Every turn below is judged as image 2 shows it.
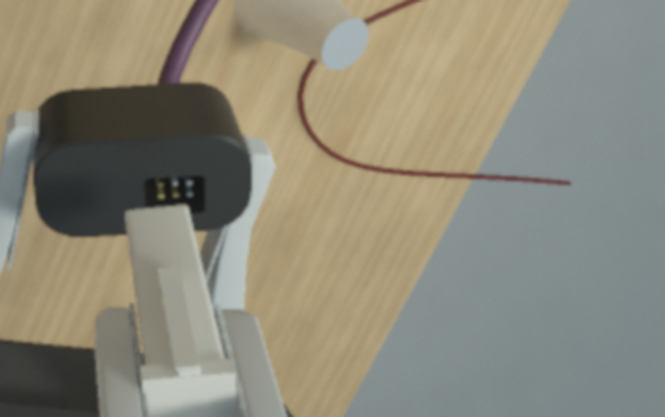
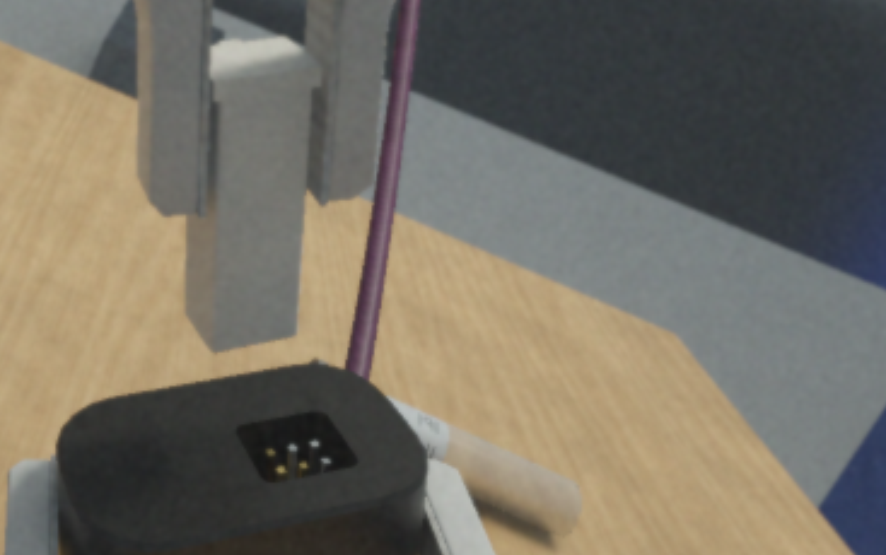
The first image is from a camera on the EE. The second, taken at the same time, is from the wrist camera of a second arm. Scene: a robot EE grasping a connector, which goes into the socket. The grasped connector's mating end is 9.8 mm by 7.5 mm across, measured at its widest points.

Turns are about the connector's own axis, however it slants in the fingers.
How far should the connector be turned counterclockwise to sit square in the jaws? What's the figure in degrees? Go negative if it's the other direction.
-8
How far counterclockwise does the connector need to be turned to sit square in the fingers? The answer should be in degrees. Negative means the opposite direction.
-8
